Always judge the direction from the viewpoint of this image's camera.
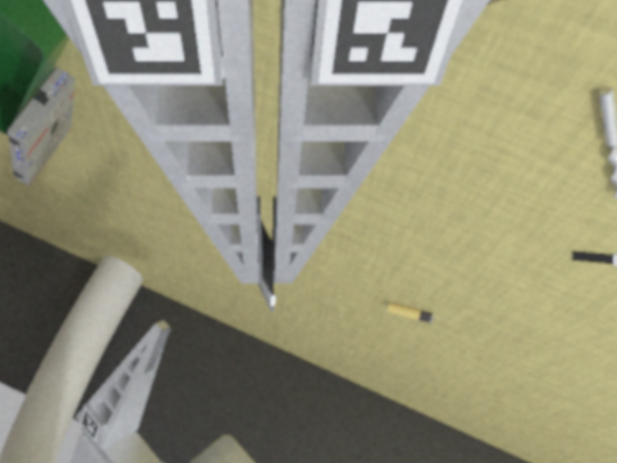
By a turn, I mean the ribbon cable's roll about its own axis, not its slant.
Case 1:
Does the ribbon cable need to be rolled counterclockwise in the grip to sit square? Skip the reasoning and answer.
no
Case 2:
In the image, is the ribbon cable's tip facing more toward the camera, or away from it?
away
